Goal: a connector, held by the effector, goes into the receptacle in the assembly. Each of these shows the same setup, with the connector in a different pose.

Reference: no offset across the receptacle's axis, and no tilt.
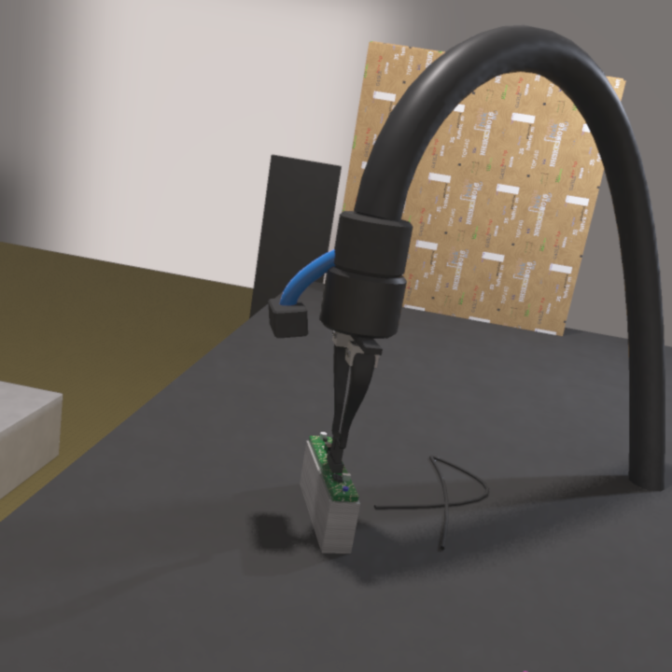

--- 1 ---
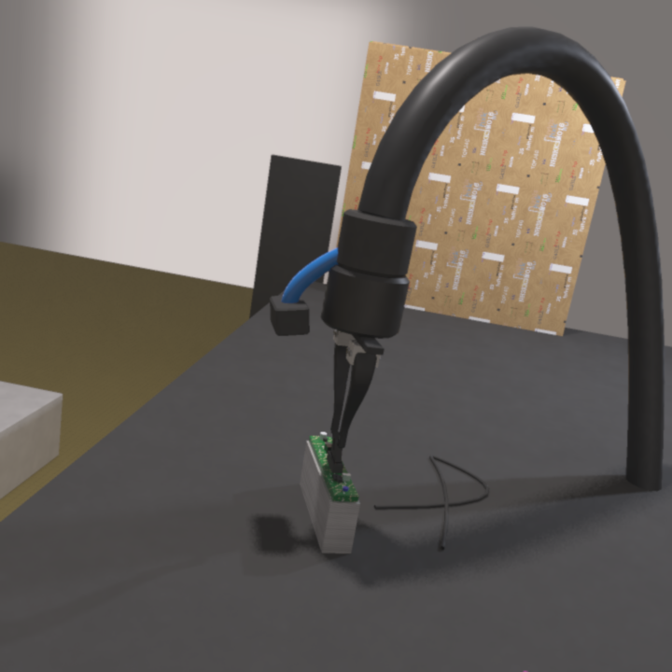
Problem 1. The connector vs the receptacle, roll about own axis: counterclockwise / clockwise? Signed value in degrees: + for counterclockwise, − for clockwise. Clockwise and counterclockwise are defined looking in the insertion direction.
-3
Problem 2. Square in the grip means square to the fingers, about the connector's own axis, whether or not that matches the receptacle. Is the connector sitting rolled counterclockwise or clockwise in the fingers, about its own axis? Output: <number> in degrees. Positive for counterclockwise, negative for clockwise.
-3
